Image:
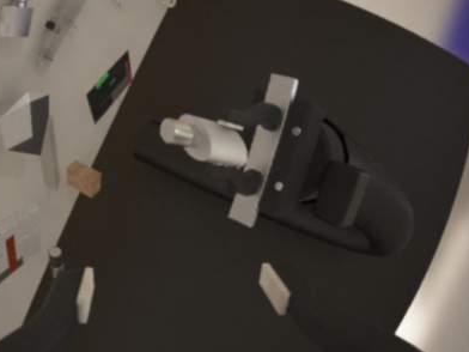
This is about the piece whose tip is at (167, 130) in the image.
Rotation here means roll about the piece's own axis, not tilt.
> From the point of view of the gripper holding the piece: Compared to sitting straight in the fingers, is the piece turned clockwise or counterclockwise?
Counterclockwise
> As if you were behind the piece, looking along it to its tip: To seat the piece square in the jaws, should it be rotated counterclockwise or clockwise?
Clockwise
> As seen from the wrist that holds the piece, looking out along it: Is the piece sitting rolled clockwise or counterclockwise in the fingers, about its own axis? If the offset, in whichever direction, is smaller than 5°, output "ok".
Counterclockwise
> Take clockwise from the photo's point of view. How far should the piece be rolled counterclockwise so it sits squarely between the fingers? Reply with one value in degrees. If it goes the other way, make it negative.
20
